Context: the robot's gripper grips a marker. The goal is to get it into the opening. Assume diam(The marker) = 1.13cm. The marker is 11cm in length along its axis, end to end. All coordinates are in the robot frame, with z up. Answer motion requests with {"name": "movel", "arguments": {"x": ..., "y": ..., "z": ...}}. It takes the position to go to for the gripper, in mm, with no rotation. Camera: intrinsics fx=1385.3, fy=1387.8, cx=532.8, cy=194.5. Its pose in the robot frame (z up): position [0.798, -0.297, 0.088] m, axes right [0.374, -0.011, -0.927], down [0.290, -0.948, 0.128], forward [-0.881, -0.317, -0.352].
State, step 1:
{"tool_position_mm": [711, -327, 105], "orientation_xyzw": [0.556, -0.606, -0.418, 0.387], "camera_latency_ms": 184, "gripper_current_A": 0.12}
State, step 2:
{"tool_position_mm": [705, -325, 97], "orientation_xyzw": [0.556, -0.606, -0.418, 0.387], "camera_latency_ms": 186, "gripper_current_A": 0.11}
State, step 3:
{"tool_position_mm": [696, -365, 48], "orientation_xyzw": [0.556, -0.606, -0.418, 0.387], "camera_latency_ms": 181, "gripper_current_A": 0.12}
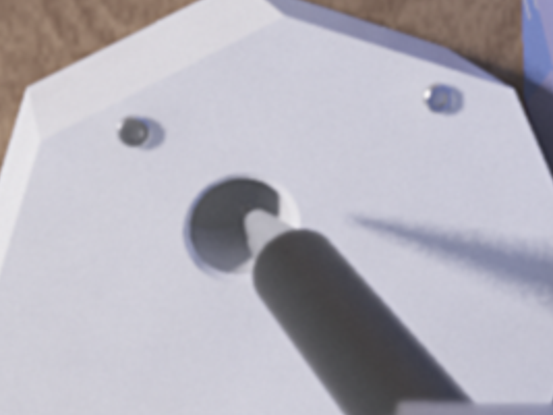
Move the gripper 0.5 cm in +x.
{"name": "movel", "arguments": {"x": 701, "y": -365, "z": 48}}
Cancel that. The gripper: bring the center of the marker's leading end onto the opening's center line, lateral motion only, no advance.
{"name": "movel", "arguments": {"x": 696, "y": -372, "z": 47}}
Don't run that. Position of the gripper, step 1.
[711, -327, 105]
